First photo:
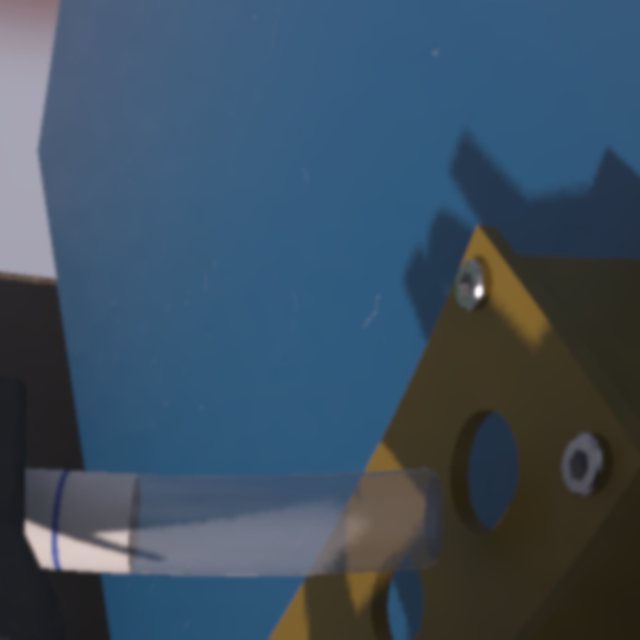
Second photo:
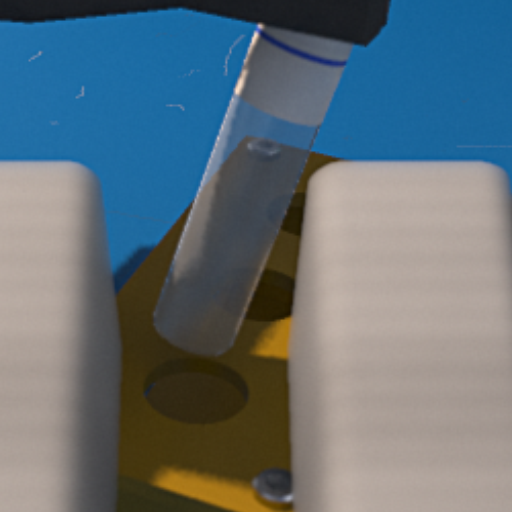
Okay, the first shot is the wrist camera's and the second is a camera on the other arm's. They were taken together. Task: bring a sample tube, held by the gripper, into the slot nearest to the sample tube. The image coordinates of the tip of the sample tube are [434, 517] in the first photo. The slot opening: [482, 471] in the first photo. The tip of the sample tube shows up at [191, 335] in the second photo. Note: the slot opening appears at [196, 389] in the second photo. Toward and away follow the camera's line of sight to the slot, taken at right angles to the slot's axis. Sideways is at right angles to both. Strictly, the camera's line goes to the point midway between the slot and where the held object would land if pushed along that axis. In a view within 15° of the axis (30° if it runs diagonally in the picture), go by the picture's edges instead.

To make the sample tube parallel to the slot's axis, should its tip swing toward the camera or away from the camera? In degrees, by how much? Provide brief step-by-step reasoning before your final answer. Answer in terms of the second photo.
If it were straight, the sample tube would be seen about 54° from end-on
It's seen about 65° from end-on
Its tail end leans 65 - 54 = 11° away from the camera, so its tip points toward the camera
Answer: away, 11°
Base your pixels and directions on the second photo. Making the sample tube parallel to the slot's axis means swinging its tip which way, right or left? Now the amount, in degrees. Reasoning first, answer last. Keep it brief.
Tip at [191, 335]
30 mm back along its center line: [264, 141]
If it were straight, that would be at [206, 145]
The difference has a component of 58.5 px right
At about 7.71 px/mm, that's 58.5 / 7.71 = 7.6 mm
Its tail end leans asin(7.6 / 30) = 15° that way, so its tip points left
Answer: right, 15°
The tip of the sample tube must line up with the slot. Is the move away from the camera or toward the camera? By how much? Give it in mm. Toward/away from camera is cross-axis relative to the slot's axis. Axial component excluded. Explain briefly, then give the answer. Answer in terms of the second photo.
The second photo: tip at [191, 335], slot at [196, 389]
The first photo: tip at [434, 517], slot at [482, 471]
Let g be the gap along the axis, d the offset away from the second photo's camera, and s the offset to the right in the second photo
s ≈ -1.4 mm
In the second photo it looks 7.8 mm out along the axis: 0.78 g + 0.63 d = 7.8
In the first photo it looks 5.3 mm across the axis (down is positive): 0.88 d - 0.48 s = 5.3
Solving: g = 5.8 mm, d = 5.3 mm
Answer: toward, 5.3 mm
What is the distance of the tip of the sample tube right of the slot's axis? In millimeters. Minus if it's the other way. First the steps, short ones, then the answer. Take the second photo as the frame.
Tip at [191, 335], slot at [196, 389]
Gap along the axis ≈ 5.8 mm
Pushed straight in, it lands at [188, 366]
Its miss has a component of 9.6 px left
Scale that way ≈ 6.91 px/mm
Offset = 9.6 / 6.91 = 1.4 mm
Answer: -1.4
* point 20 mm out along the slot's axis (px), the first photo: [330, 476]
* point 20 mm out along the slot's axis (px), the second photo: [206, 272]
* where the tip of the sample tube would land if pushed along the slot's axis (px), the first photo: [475, 514]
